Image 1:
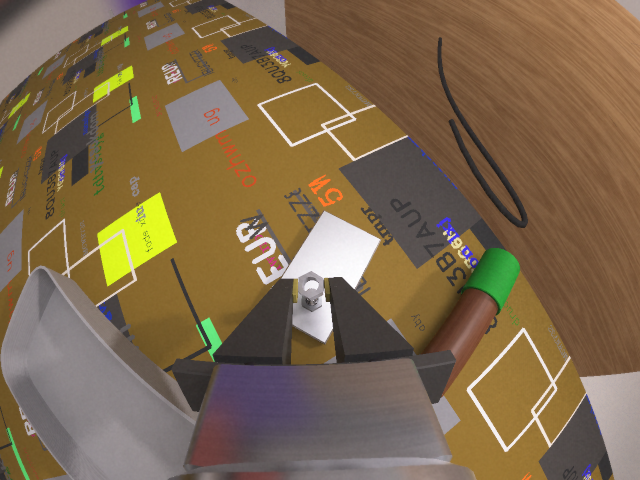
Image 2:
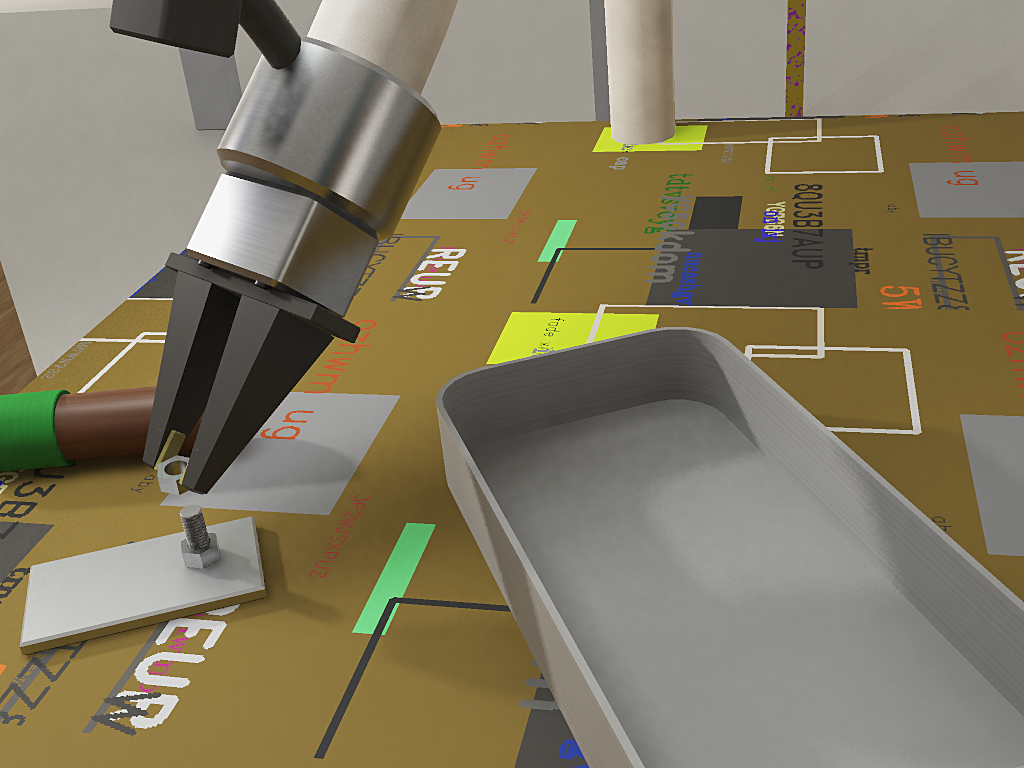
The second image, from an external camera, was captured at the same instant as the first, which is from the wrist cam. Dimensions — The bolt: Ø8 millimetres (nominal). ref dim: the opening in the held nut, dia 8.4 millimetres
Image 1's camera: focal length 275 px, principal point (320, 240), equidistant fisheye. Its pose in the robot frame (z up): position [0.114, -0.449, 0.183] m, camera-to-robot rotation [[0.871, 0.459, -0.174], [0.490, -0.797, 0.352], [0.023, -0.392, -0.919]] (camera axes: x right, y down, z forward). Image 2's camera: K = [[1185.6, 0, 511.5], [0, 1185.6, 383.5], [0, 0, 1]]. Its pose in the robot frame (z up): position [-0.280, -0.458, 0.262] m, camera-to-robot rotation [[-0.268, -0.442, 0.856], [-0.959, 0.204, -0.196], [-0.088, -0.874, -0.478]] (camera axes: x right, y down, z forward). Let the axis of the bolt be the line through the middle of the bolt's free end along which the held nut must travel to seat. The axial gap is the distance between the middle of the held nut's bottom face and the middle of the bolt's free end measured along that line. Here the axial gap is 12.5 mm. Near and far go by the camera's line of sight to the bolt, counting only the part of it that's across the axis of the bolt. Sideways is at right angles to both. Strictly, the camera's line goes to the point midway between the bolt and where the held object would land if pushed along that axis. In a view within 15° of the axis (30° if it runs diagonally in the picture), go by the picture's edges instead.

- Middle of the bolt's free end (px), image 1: (311, 294)
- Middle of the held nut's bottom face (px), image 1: (312, 287)
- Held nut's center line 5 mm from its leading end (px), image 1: (310, 285)
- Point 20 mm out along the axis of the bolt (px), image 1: (311, 286)
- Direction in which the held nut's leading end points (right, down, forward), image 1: [0.10, 0.42, 0.90]
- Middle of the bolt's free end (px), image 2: (190, 510)
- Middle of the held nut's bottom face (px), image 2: (179, 482)
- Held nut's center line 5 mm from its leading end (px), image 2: (177, 471)
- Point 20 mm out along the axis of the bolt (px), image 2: (178, 464)
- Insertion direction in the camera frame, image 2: [0.09, 0.87, 0.48]
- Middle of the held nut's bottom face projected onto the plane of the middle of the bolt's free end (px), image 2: (187, 511)
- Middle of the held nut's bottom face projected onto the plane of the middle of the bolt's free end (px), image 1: (312, 292)
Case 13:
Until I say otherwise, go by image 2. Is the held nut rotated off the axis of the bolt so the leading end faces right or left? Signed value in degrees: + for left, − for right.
1
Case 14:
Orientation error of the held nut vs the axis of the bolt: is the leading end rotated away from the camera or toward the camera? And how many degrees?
Away, 7 degrees
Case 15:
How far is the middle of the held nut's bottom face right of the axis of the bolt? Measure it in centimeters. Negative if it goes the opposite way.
-0.10
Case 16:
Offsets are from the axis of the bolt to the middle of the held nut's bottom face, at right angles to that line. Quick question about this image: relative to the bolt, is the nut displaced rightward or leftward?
It's displaced leftward.
